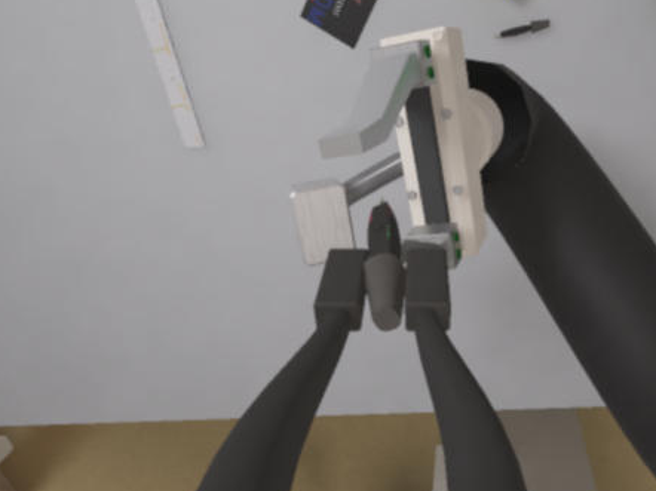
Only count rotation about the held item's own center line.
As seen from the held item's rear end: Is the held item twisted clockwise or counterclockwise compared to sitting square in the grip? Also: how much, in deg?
Counterclockwise, 25.0°
